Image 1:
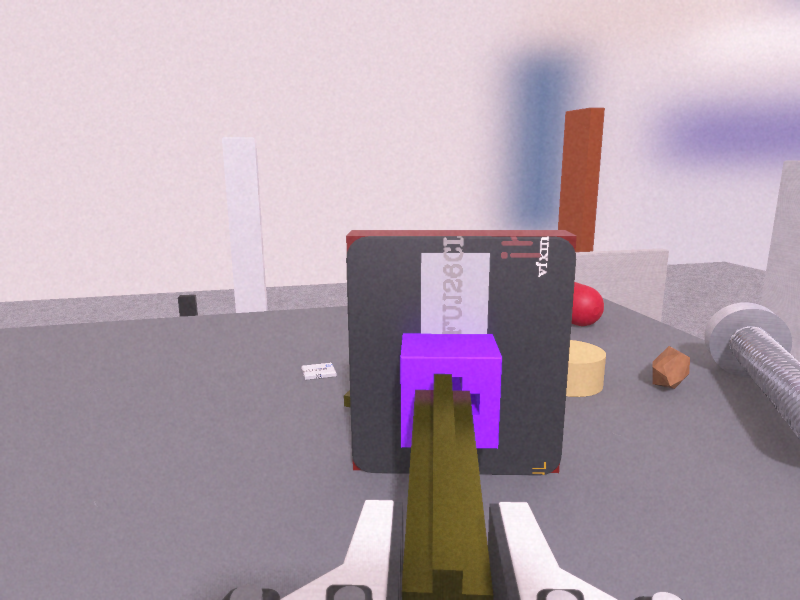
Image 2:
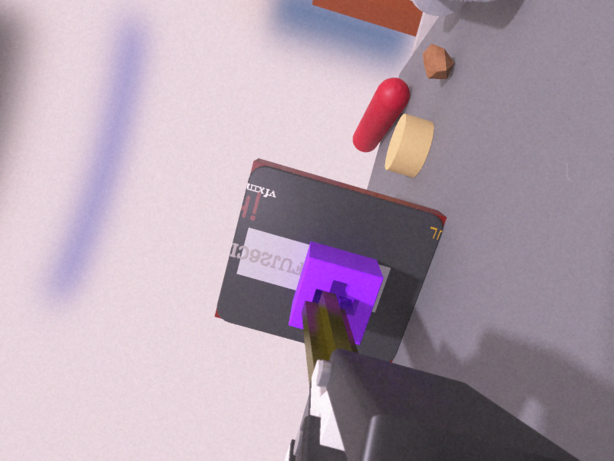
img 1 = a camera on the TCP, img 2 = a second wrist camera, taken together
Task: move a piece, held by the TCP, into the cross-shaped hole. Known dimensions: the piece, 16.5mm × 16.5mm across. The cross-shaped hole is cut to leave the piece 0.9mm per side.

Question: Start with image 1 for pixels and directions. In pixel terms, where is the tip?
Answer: [442, 397]

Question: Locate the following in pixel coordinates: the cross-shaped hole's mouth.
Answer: [450, 404]

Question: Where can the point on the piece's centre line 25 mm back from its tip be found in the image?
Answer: [443, 448]

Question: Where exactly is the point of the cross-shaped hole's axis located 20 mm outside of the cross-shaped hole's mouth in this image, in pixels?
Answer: [454, 435]

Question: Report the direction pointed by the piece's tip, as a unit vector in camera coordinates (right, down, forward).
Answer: [0.06, -0.35, 0.93]

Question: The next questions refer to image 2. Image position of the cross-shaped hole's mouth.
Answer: [335, 302]

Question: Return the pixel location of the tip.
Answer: [323, 310]

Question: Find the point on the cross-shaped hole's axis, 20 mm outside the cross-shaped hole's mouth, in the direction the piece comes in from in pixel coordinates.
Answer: [336, 325]

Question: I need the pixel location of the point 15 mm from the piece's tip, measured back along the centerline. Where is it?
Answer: [327, 331]

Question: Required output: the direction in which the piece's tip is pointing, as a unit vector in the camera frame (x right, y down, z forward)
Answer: [-0.07, -0.30, 0.95]

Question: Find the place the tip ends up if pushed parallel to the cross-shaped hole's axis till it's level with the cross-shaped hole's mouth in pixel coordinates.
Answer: [323, 305]

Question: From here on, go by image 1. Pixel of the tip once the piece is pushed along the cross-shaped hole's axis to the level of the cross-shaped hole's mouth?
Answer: [441, 391]

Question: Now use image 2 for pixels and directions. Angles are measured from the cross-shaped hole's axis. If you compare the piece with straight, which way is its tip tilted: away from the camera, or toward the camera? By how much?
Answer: Toward the camera, 3 degrees

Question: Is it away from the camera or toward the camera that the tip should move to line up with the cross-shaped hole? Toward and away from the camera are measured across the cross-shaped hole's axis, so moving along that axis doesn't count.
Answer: Toward

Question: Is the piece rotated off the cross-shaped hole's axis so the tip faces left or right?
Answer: Left

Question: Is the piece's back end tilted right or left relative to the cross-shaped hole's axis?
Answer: Right

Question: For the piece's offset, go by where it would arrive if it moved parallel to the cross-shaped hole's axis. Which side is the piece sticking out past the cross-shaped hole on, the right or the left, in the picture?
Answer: left
